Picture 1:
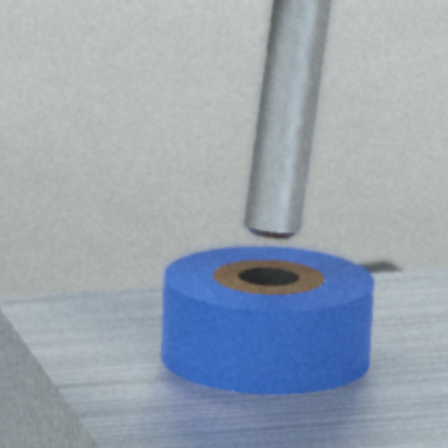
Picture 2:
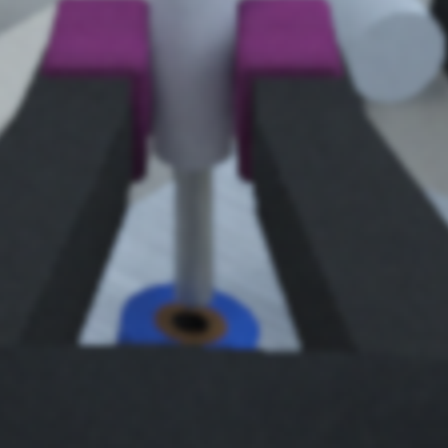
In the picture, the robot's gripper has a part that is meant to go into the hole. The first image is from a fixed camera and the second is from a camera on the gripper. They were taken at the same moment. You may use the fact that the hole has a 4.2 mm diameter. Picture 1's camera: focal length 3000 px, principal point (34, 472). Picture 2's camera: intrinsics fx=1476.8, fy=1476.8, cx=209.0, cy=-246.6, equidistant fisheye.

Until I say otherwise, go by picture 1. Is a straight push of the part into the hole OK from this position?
Not yet. Tilt the part's top 5° to the left and 7° nearer to the camera, pivoting on its tip. Then push it straight in.

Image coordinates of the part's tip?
(270, 235)

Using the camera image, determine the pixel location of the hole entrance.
(268, 277)

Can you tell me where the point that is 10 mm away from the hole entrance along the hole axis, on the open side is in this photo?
(274, 136)

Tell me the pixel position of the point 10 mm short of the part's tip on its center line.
(290, 90)

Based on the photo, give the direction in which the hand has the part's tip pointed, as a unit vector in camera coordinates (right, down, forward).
[-0.11, 0.96, 0.26]

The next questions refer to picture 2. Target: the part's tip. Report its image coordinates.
(194, 299)

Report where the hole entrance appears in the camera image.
(190, 322)

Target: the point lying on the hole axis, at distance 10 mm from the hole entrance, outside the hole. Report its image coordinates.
(205, 243)

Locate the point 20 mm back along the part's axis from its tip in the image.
(193, 131)

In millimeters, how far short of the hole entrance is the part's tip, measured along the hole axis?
3.0 mm

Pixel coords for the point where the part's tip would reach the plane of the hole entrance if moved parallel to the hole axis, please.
(189, 322)

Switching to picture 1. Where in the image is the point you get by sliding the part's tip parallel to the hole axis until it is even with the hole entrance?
(268, 276)
